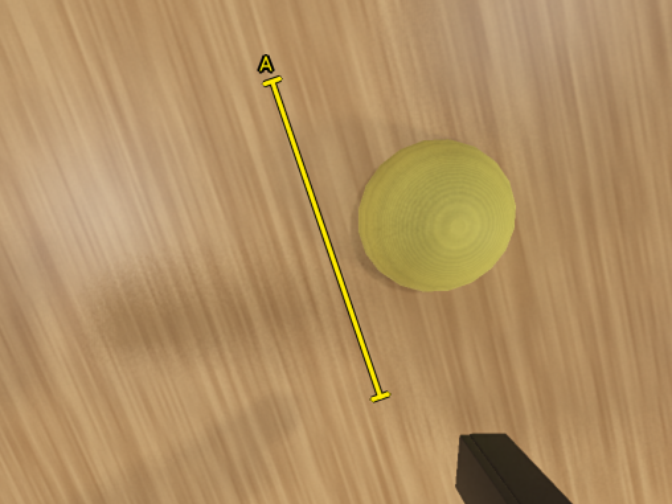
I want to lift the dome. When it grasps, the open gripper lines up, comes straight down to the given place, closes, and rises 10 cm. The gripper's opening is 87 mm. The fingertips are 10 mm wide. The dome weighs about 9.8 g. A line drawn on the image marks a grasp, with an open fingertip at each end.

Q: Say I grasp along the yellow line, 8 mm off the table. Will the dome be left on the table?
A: Yes
